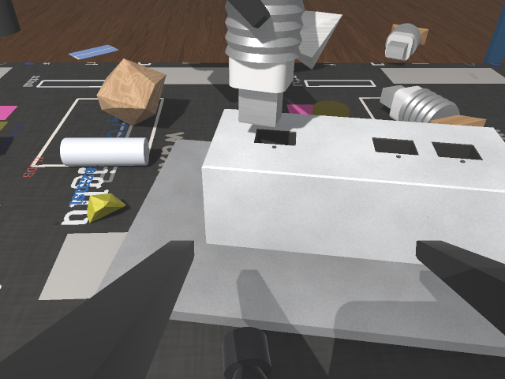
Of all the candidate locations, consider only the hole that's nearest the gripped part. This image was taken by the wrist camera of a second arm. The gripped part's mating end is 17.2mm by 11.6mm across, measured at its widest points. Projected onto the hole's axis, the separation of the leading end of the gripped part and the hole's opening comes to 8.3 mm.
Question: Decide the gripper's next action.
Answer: Swing the gripped part's top 3.6° towards the camera, pivoting on its lower end. Roll it 10.2° counterclockwise, as seen from its top. Shift the gripped part 7.5 mm right. Then push it straight in.
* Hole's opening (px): (275, 137)
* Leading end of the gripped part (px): (260, 120)
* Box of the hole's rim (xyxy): [254, 129, 295, 145]
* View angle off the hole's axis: 60.9°
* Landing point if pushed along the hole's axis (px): (259, 136)
